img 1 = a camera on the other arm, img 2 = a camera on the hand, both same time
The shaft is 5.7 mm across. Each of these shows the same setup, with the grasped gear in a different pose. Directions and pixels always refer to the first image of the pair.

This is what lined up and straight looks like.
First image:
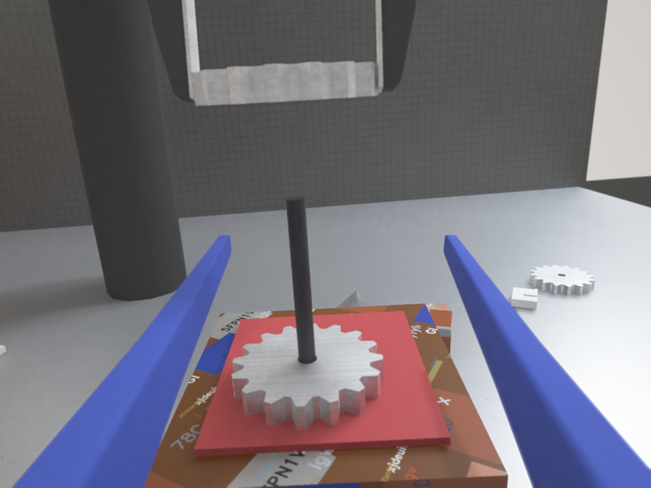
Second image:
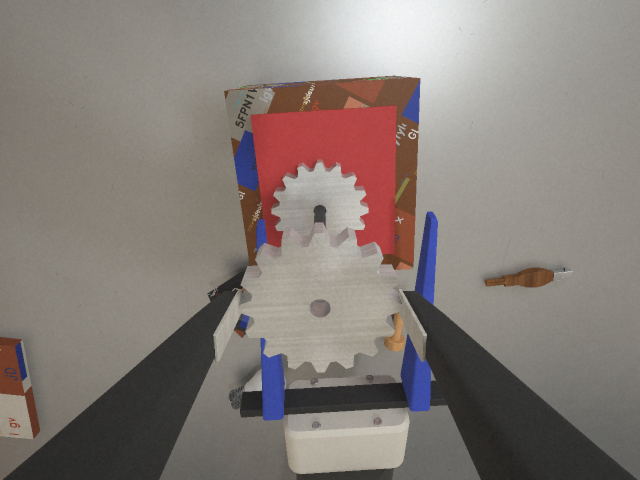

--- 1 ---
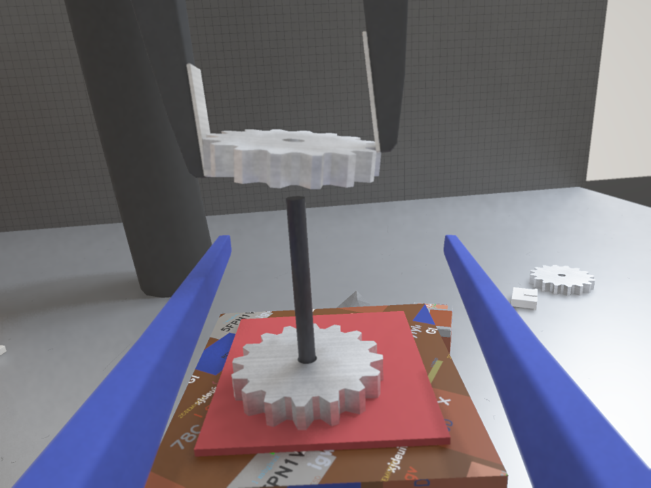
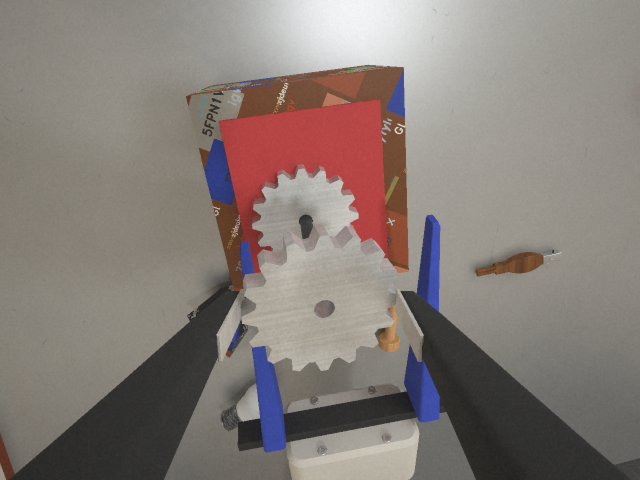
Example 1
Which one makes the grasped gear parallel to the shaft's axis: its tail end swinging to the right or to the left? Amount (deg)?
Left, 6°
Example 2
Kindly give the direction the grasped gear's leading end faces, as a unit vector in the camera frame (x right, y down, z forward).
[-0.06, 0.94, 0.35]
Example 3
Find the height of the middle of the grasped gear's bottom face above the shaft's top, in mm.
8.7 mm

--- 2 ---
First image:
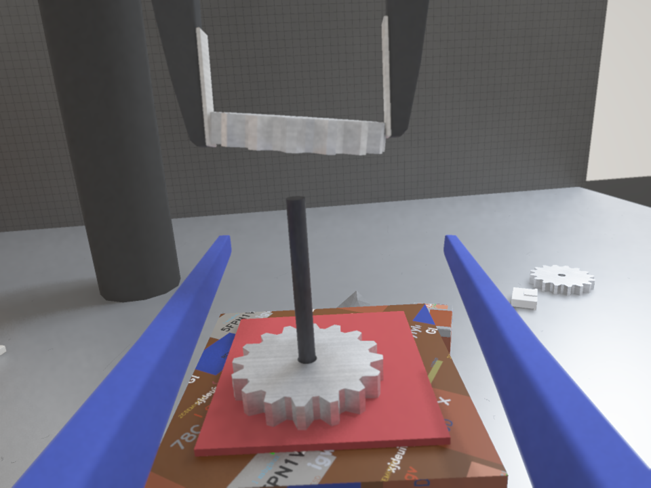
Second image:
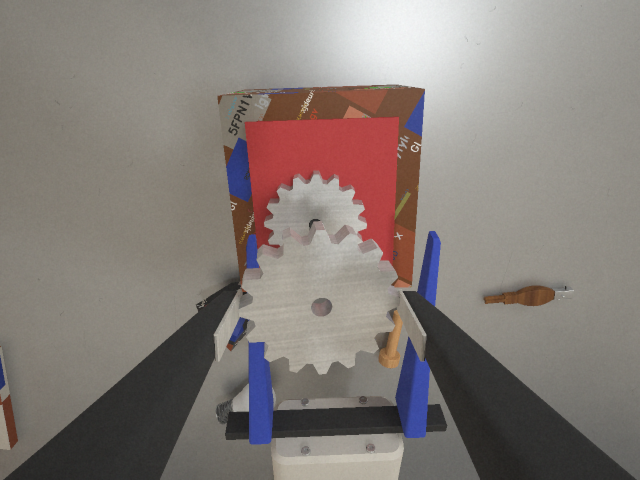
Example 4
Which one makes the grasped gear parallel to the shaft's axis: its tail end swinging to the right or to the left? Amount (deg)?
Left, 7°
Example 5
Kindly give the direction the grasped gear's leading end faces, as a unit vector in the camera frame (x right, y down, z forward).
[-0.06, 0.96, 0.27]
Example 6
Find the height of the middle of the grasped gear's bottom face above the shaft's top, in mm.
14.8 mm

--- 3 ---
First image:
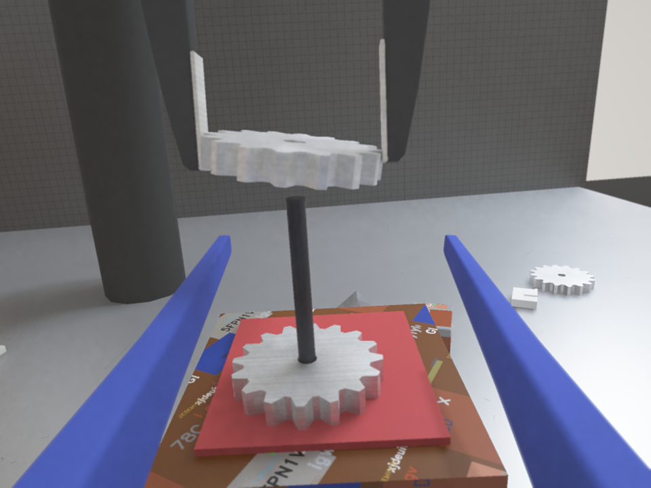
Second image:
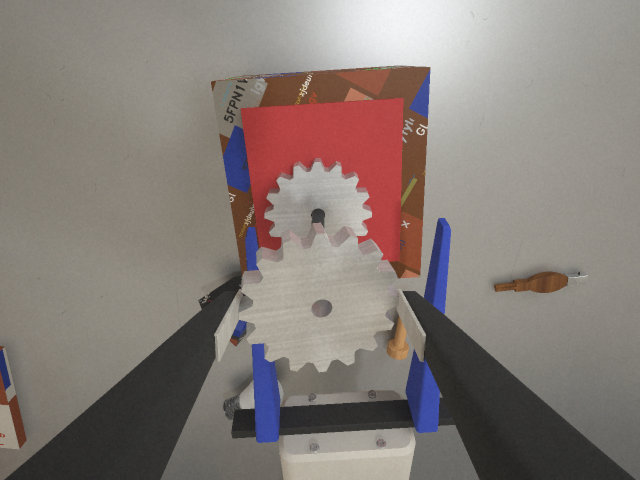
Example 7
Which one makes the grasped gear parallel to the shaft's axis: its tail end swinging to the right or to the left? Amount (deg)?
Left, 8°
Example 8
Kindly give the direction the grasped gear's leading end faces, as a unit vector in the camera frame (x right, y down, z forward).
[-0.10, 0.94, 0.32]
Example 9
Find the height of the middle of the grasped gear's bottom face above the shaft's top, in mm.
8.7 mm

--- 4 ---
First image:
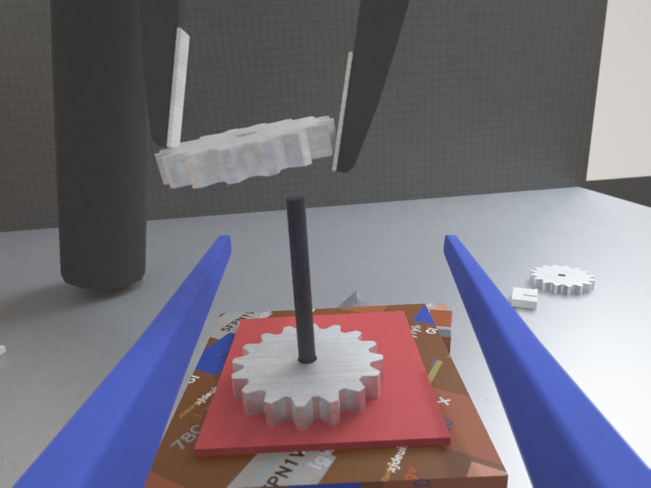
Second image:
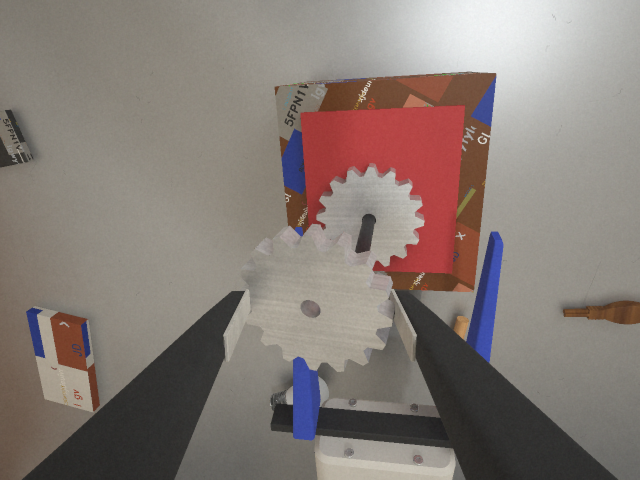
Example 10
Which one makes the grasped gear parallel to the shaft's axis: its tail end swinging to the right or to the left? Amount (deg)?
Right, 7°
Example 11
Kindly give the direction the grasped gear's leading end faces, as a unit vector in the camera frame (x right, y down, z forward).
[0.18, 0.92, 0.35]
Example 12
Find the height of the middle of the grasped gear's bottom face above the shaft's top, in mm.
11.2 mm
